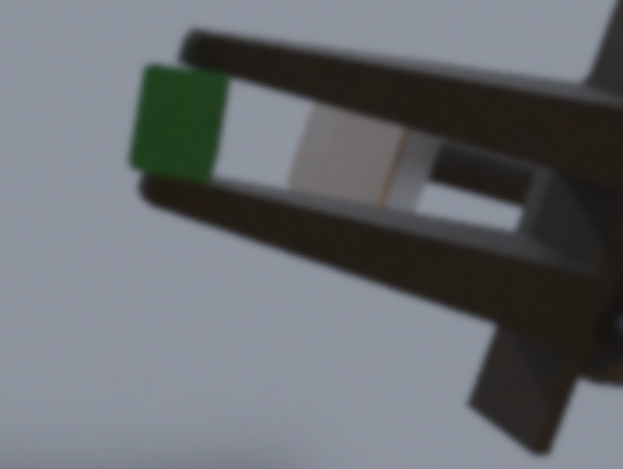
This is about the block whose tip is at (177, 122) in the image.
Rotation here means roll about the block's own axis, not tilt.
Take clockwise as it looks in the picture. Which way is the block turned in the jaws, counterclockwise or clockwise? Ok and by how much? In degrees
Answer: 8° counterclockwise
